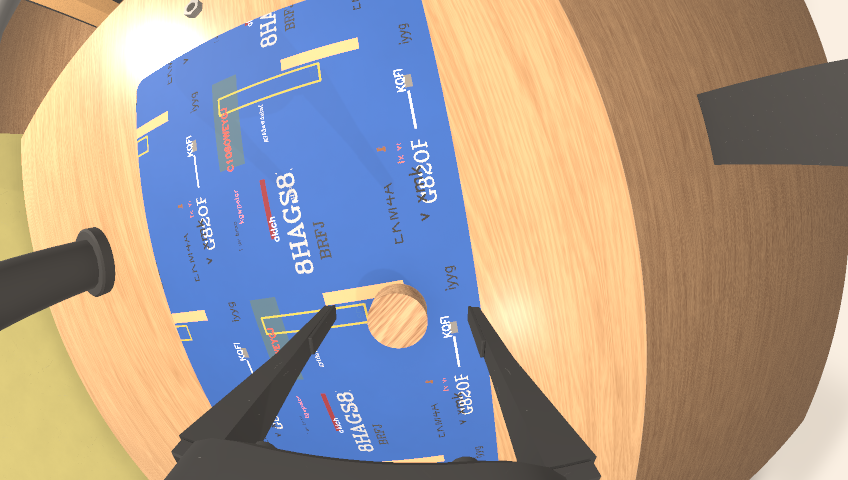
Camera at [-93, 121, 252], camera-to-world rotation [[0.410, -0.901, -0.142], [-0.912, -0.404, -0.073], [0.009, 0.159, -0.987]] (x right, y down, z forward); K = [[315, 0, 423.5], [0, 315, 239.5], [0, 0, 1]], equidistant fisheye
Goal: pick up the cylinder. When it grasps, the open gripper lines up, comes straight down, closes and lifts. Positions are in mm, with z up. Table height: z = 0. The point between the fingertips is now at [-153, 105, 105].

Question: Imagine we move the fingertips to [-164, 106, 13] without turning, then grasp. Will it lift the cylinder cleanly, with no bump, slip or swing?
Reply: No

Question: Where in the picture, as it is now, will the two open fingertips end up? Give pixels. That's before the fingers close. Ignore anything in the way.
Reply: [360, 278] and [444, 279]

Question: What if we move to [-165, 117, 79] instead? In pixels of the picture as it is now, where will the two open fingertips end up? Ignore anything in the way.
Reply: [322, 303] and [433, 305]

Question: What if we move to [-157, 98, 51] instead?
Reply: [363, 291] and [462, 291]

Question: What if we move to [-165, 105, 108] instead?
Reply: [328, 332] and [458, 334]

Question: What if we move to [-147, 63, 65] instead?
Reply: [416, 305] and [519, 303]
